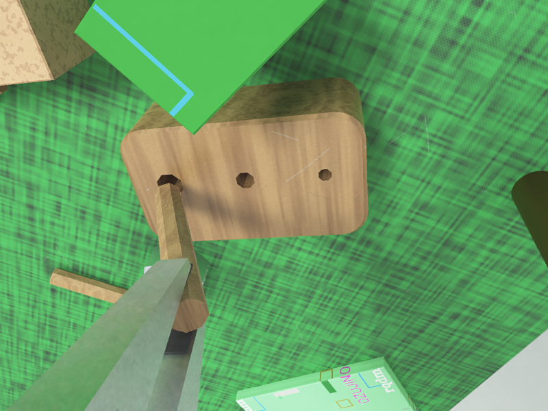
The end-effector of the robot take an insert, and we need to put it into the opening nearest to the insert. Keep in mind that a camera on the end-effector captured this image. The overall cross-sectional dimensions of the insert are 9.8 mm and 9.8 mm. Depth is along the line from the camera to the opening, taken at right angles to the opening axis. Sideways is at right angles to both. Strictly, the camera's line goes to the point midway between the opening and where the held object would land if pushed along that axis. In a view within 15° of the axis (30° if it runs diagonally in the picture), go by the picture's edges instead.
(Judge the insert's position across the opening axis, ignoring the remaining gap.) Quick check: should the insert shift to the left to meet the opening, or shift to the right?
It should shift to the left.

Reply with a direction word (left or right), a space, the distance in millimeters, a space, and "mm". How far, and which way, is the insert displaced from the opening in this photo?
right 1.1 mm

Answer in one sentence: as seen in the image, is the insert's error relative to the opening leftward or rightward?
Its error is rightward.

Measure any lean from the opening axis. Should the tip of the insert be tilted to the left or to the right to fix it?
The tip should be tilted to the right.

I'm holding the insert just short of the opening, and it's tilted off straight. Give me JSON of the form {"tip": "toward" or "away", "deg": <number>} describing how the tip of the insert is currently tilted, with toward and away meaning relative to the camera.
{"tip": "away", "deg": 20}

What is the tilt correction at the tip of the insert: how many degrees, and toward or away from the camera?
20° toward the camera

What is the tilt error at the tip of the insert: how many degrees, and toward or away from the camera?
20° away from the camera
